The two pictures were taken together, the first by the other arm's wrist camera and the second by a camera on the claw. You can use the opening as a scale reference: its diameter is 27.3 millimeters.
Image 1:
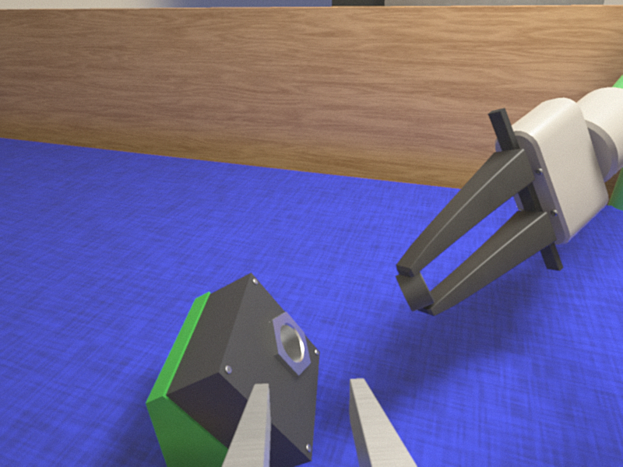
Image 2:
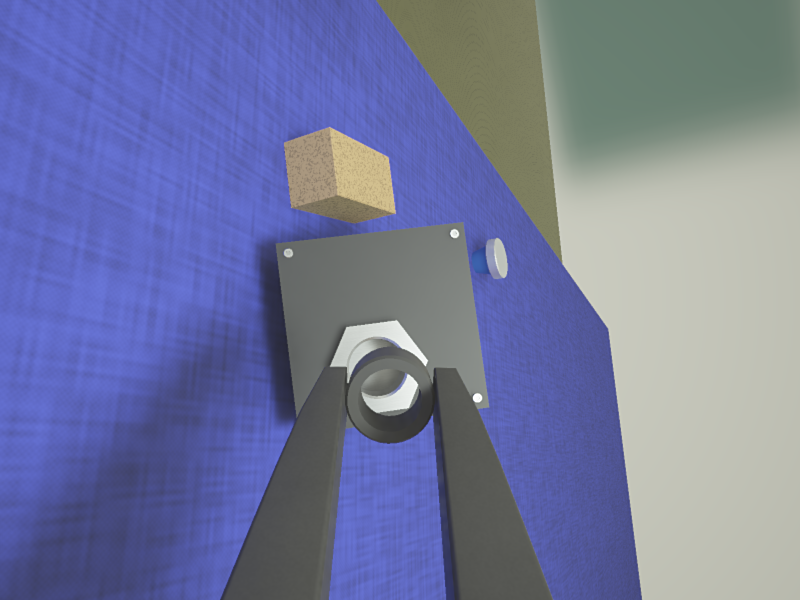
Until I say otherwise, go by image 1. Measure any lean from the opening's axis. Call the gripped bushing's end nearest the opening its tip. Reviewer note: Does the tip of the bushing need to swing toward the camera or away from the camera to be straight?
The tip needs to swing 10° away from the camera.

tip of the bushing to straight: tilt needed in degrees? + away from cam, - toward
+10°

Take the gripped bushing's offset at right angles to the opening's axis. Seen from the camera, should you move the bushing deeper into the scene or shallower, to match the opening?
Shallower
